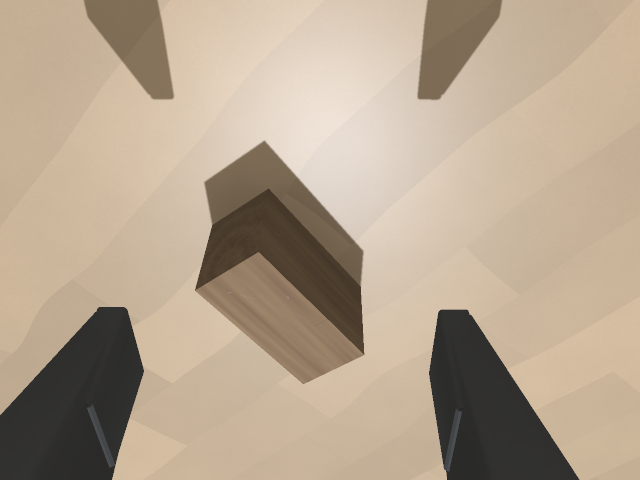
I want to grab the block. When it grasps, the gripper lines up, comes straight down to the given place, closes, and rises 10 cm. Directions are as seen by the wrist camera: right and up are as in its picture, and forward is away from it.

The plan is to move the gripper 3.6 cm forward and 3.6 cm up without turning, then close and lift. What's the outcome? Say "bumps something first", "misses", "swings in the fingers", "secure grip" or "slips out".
slips out
